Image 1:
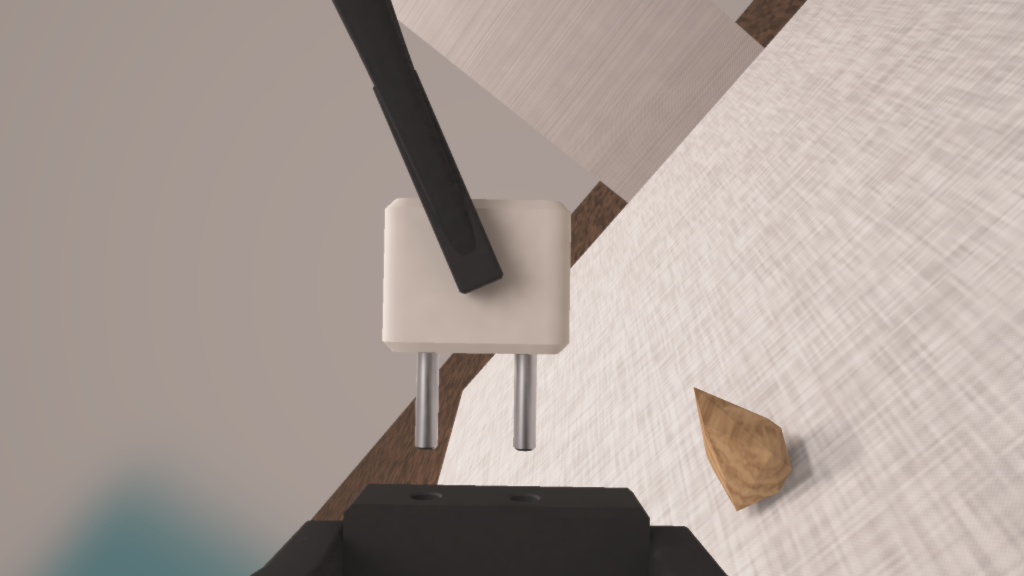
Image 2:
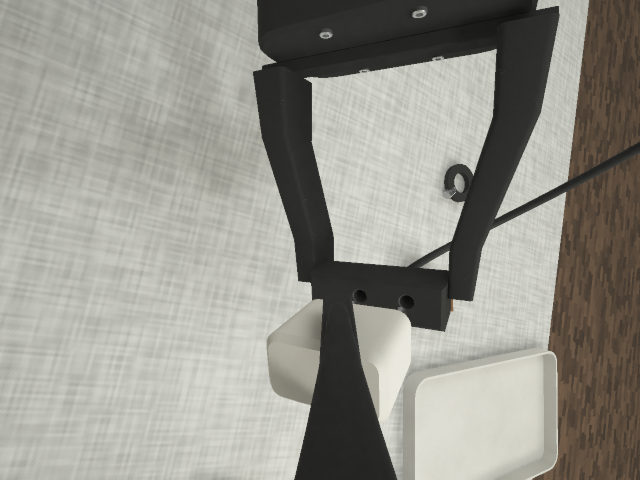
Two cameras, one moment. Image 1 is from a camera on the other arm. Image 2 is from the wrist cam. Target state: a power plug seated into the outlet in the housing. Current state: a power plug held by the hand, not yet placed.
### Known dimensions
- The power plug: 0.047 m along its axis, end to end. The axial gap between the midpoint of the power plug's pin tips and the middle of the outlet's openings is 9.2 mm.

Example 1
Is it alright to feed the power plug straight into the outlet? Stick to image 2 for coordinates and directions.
Yes. It's lined up and straight, so guide it straight in.
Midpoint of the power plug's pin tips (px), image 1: (475, 448)
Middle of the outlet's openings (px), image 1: (474, 496)
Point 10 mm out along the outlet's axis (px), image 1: (475, 444)
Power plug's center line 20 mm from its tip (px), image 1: (477, 345)
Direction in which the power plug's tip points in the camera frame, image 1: [-0.02, 1.00, -0.02]
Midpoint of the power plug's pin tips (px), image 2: (375, 308)
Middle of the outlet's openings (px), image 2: (382, 299)
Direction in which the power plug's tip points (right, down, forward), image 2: [0.44, -0.22, 0.87]
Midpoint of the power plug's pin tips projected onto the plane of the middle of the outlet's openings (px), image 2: (382, 299)
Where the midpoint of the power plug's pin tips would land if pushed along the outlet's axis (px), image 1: (474, 496)

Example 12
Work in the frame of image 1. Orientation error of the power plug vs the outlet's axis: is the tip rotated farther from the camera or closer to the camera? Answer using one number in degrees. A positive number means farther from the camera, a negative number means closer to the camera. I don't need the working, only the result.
0.0
